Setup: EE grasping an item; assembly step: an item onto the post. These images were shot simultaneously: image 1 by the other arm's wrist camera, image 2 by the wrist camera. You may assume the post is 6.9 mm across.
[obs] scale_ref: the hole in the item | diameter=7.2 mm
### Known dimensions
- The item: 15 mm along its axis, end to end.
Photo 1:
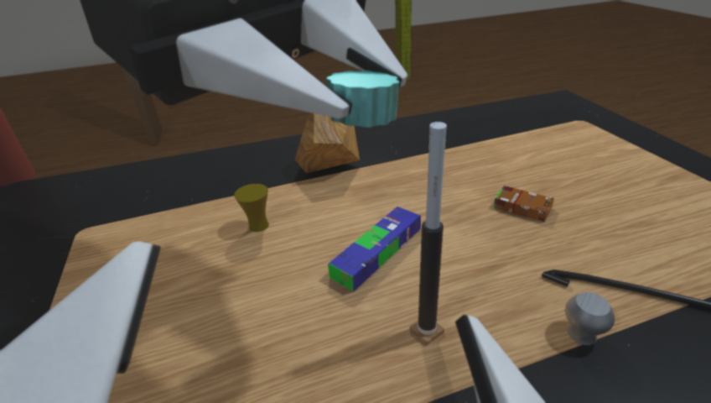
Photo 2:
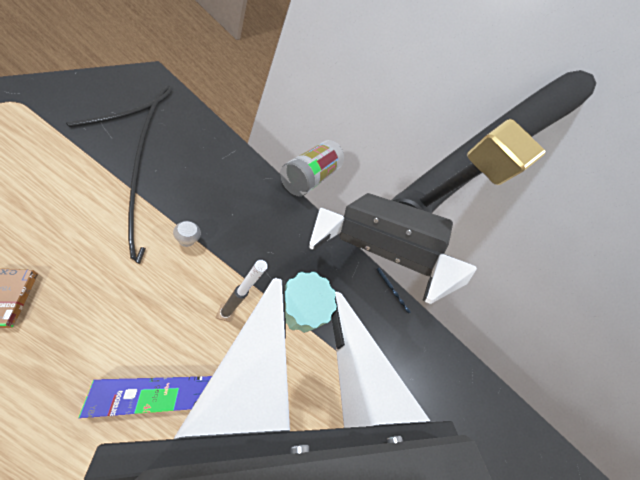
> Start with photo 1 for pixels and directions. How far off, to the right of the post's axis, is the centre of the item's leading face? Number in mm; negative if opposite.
-31.7

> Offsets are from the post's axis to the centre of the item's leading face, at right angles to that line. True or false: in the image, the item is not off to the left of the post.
False

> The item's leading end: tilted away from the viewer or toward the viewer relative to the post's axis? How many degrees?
5° toward

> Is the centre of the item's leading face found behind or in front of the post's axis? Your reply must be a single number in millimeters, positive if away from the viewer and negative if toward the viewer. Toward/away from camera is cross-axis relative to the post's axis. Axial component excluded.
-6.3

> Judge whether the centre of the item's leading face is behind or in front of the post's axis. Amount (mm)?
6.3 mm in front

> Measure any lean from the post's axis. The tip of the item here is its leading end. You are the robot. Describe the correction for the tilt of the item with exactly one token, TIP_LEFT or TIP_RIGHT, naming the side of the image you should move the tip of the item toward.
TIP_RIGHT
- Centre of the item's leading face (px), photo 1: [361, 115]
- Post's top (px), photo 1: [438, 125]
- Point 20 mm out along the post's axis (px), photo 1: [440, 78]
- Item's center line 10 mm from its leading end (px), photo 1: [362, 91]
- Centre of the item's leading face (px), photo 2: [302, 305]
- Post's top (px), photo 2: [261, 265]
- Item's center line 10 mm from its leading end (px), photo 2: [307, 300]
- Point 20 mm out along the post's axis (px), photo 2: [271, 251]
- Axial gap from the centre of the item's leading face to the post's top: 7.7 mm
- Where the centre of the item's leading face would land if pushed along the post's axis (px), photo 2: [296, 308]
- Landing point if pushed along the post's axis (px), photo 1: [362, 132]

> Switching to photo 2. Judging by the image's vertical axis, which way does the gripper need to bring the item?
Up

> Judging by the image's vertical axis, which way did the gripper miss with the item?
Down
